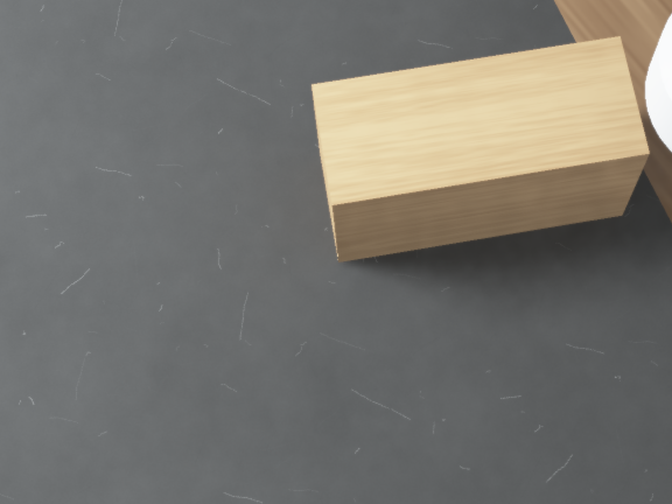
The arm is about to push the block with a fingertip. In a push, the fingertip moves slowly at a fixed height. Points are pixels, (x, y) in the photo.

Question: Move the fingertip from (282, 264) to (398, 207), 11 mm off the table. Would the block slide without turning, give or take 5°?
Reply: Yes
